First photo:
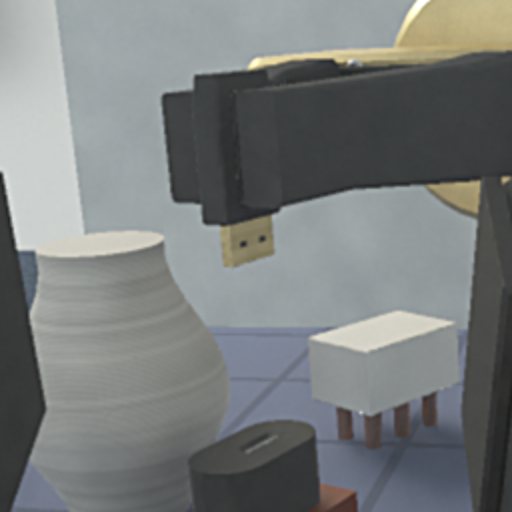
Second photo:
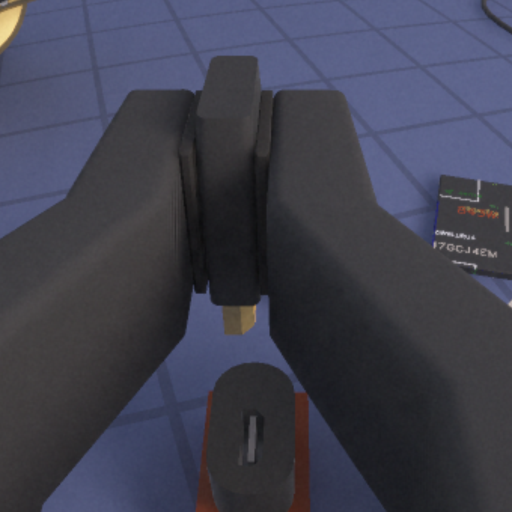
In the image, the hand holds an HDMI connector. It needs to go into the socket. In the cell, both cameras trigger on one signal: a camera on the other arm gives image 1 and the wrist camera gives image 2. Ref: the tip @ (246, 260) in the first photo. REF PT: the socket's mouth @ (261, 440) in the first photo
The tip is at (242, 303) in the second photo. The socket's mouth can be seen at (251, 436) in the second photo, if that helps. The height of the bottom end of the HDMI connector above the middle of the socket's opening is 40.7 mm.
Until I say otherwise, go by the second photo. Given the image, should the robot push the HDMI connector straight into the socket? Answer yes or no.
Yes. It's lined up and straight, so slide it straight in.
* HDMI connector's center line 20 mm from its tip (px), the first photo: (238, 166)
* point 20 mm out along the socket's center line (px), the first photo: (254, 354)
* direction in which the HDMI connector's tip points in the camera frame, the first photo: [0.05, 0.96, 0.26]
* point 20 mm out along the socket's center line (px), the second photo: (247, 379)
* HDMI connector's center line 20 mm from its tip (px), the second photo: (235, 205)
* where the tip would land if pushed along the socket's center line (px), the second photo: (251, 436)
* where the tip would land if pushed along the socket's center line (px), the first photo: (262, 440)
